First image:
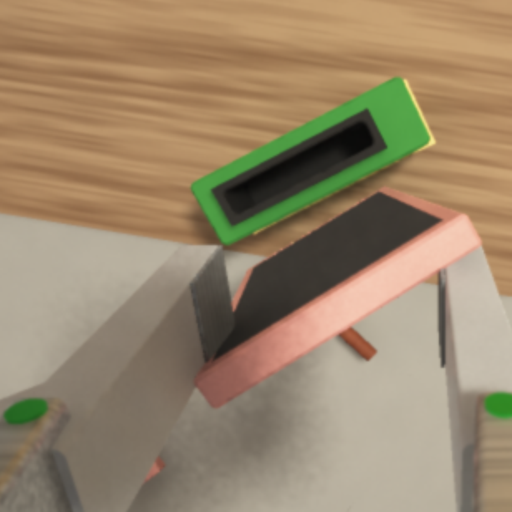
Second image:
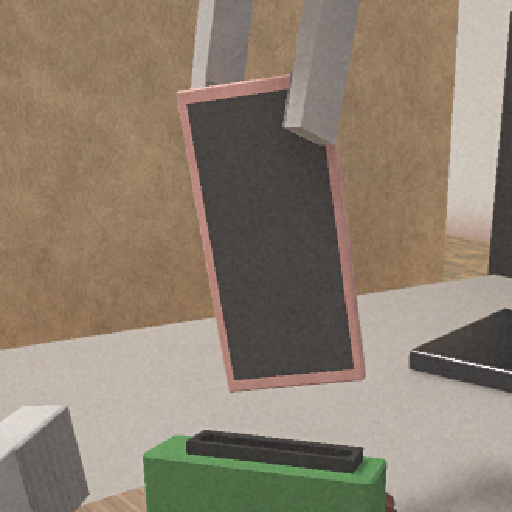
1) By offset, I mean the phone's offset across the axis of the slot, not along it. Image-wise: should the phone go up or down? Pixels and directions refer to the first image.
Up
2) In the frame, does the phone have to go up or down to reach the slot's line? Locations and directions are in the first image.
It has to go up in the frame.
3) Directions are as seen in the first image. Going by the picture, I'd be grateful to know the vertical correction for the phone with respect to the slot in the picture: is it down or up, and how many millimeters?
Up, 23 mm
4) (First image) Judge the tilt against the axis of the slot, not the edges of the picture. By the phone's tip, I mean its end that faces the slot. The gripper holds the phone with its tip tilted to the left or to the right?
The tip is tilted to the left.
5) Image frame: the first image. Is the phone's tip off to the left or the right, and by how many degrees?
The left, 10°
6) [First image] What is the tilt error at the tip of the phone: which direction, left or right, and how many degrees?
Left, 10°
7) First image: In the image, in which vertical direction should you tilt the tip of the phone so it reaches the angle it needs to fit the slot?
Up
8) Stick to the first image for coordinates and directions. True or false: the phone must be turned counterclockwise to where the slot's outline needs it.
False
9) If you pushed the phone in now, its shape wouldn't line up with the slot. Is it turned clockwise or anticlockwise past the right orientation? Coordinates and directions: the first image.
It's turned anticlockwise past it.
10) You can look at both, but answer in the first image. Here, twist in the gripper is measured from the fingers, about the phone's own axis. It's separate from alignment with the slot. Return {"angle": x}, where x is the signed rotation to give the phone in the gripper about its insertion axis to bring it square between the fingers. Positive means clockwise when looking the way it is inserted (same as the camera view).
{"angle": 30}
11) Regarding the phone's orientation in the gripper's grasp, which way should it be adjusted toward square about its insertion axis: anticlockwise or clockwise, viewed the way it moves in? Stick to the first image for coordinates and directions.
Clockwise
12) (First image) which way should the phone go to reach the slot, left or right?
left
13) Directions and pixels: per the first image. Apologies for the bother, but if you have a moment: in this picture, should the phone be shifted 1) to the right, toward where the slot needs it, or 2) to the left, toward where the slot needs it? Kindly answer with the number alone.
2
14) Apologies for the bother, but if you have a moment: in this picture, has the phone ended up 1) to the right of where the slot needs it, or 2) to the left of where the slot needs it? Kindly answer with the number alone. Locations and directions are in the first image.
1
